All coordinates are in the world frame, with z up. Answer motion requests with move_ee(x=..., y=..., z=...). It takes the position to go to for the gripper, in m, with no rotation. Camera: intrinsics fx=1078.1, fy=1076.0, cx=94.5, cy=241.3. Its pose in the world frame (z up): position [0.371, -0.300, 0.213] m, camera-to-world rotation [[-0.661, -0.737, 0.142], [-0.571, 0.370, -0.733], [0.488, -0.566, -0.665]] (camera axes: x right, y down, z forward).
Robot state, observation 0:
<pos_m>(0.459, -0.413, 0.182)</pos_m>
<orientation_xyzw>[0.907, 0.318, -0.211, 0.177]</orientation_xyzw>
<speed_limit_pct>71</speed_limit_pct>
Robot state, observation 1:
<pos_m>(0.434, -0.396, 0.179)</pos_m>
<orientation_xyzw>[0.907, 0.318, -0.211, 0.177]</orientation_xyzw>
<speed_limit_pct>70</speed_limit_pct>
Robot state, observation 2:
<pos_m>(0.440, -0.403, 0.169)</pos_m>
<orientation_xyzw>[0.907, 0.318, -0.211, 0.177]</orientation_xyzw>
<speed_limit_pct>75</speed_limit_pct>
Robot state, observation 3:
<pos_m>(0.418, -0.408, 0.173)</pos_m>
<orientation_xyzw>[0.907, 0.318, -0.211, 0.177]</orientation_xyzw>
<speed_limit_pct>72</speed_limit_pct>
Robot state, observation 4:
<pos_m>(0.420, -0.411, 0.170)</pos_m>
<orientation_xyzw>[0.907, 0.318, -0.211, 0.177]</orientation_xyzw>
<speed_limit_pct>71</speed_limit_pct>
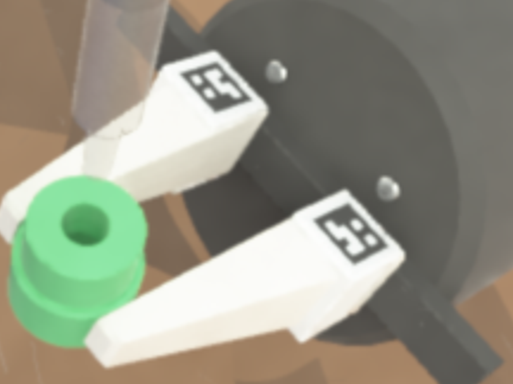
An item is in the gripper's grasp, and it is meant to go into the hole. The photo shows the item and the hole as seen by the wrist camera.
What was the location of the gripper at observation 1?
(0.434, -0.396, 0.179)

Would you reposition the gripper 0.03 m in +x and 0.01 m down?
move_ee(x=0.450, y=-0.411, z=0.160)

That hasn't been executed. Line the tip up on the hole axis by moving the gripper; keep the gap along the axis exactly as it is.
move_ee(x=0.418, y=-0.409, z=0.169)
